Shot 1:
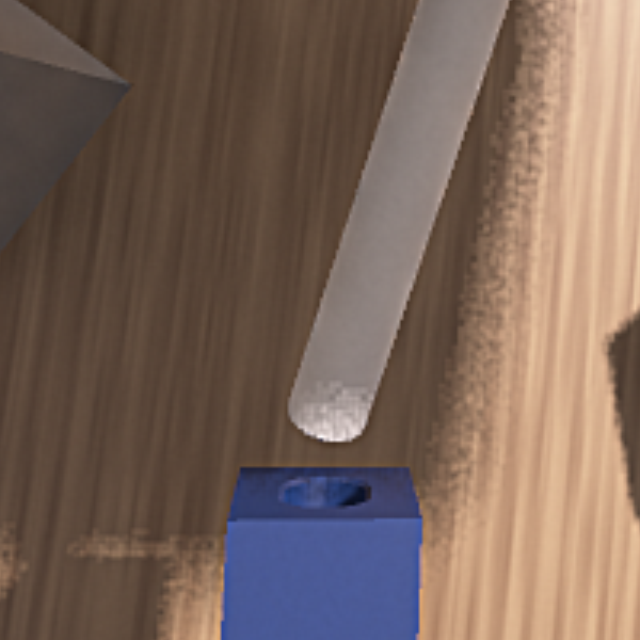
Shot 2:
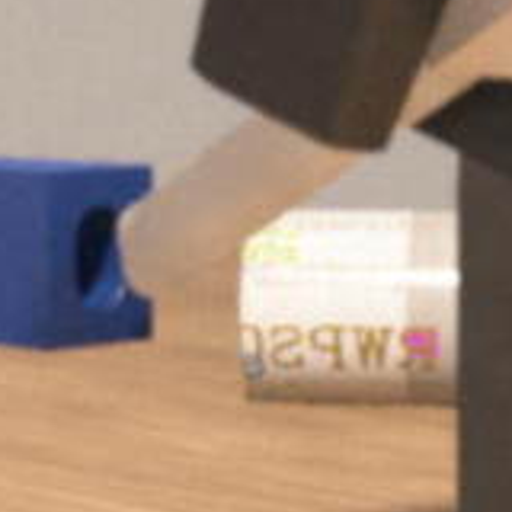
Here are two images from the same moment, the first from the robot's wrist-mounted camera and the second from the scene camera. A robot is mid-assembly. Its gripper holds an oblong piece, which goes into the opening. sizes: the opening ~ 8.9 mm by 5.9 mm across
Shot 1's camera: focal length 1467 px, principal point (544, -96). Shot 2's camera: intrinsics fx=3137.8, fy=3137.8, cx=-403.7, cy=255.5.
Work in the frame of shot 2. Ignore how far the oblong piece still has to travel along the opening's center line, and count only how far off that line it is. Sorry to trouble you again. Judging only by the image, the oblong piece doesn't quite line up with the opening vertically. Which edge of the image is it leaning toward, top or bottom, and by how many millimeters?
Top, 0.7 mm
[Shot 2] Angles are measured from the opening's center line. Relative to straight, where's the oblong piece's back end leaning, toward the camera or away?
It's leaning toward the camera.
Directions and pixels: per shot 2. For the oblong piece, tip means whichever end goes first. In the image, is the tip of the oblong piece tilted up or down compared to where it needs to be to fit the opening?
down
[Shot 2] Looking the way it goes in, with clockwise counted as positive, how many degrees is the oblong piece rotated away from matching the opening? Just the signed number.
+9
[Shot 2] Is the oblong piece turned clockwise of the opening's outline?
Yes.
